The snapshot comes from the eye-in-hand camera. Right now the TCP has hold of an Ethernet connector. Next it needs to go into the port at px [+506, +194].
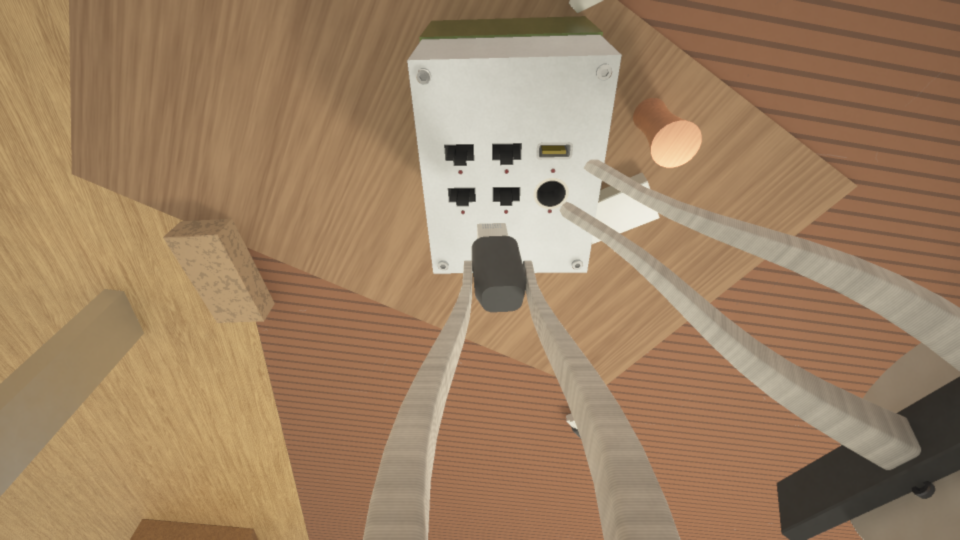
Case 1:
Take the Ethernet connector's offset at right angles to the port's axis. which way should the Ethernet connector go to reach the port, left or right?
right

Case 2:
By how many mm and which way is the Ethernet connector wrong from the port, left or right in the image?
7 mm left

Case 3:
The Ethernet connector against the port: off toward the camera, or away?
away

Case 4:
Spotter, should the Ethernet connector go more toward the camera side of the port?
Yes

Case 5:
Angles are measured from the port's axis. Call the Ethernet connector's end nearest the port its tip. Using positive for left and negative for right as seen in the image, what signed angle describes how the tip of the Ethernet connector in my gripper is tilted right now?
6°
